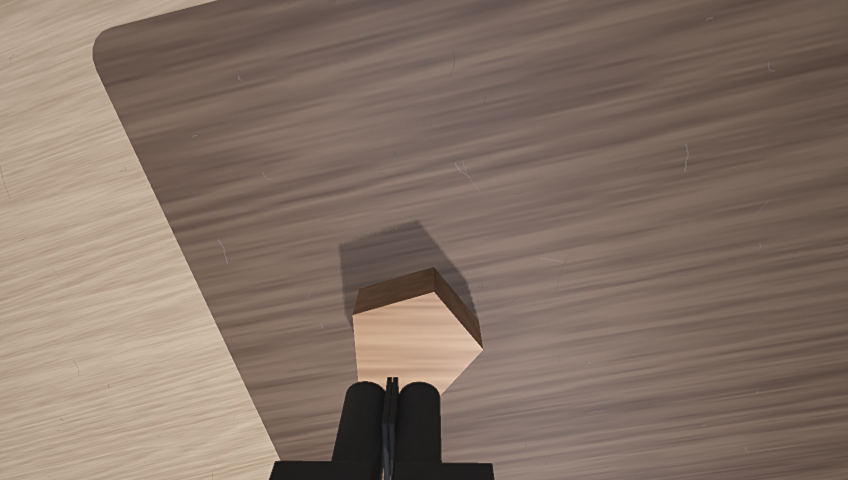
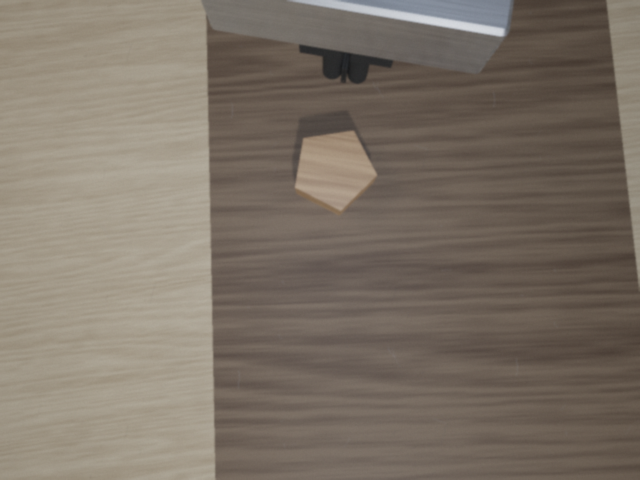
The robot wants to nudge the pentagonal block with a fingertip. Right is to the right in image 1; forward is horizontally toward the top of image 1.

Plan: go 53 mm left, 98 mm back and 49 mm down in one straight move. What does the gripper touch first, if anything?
Nothing
